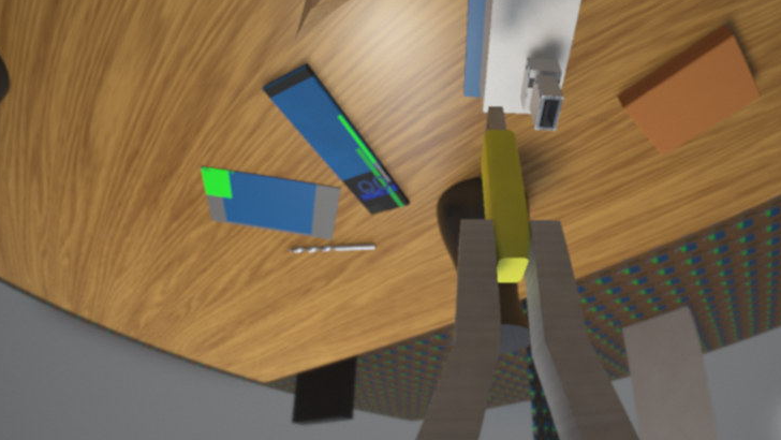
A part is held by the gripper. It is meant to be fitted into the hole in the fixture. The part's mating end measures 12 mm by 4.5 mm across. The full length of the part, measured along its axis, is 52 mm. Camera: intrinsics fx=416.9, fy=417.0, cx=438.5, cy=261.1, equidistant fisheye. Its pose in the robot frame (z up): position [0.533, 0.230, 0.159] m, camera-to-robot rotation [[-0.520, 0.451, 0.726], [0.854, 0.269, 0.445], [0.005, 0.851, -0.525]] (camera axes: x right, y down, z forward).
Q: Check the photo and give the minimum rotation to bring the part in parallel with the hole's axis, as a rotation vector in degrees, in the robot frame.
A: [1, -2, 0]
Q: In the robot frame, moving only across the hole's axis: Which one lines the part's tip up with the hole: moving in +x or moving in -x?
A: -x
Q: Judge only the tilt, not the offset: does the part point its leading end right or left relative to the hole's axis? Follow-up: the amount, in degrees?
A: 1.1 degrees right
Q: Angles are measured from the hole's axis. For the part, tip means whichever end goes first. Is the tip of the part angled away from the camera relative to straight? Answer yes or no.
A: no
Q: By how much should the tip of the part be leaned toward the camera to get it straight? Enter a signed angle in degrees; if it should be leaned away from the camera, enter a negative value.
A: -2.3°
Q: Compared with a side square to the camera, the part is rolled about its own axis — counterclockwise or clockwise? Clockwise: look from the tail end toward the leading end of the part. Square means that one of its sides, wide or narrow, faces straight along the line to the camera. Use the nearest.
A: Clockwise
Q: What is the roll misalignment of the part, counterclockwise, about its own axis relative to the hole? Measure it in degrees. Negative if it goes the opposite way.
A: 0.0
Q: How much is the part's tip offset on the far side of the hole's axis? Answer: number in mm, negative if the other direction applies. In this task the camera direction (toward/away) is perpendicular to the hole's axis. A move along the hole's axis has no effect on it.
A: -13.1
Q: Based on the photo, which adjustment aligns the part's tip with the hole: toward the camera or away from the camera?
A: Away
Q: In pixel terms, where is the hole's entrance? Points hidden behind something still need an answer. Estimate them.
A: (548, 113)
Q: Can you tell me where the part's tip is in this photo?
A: (493, 120)
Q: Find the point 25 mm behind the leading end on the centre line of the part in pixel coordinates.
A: (501, 182)
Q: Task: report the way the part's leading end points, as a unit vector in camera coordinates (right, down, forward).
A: [0.00, -0.87, 0.49]
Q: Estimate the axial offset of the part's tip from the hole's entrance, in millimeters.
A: 13.5
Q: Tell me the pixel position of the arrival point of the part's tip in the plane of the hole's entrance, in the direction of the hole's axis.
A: (489, 95)
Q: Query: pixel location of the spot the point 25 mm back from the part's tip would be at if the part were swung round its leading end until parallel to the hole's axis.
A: (502, 179)
